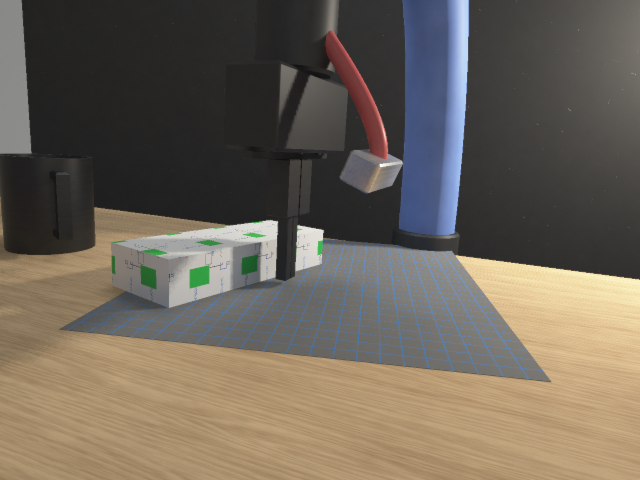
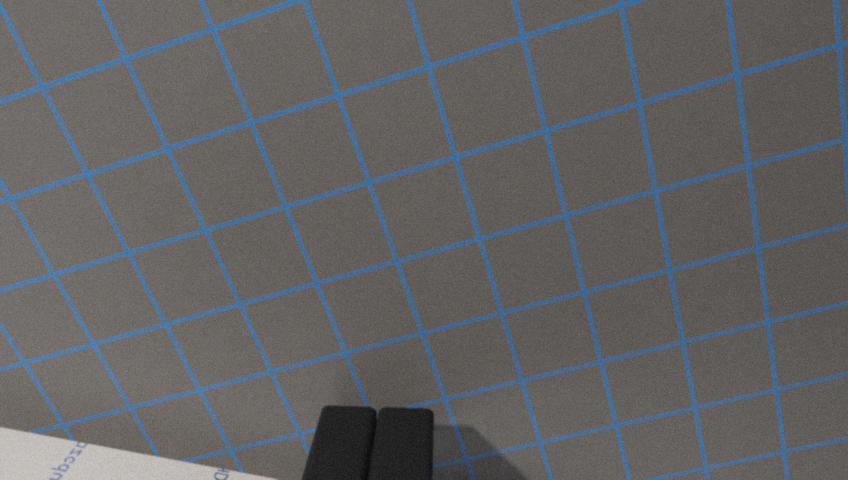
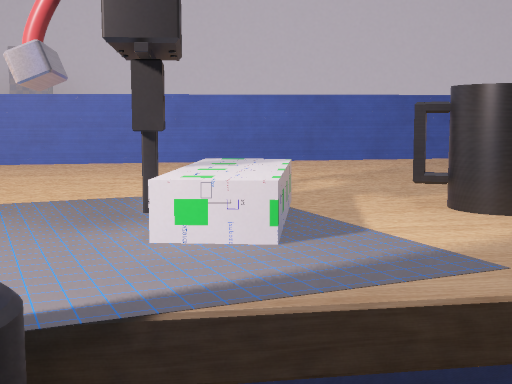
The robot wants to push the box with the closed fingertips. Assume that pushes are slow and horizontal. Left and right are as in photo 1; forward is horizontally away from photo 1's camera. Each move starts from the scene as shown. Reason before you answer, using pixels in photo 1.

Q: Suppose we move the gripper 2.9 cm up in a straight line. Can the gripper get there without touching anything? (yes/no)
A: Path of the gripper's tip: (285, 277) to (286, 245)
Height above the table: 0.6 cm to 3.5 cm
Nothing is in the way.
Answer: yes

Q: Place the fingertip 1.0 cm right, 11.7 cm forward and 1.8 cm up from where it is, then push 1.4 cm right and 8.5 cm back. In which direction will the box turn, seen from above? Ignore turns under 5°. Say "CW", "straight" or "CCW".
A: Center of mass: (230, 254)
Path: (302, 234) to (313, 251)
Looking along the push, its line passes 7.9 cm left of the center of mass.
Pushing on the left turns it clockwise.
Answer: CW

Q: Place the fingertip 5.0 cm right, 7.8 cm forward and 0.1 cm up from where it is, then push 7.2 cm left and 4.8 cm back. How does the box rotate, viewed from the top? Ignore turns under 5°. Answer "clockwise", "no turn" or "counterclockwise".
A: Center of mass: (230, 254)
Path: (337, 258) to (264, 266)
Looking along the push, its line passes 1.3 cm left of the center of mass.
The fingertip meets that side 69° from head-on, so it slides along it, and the force ends up right of the center of mass.
That turns it counterclockwise.
Answer: counterclockwise
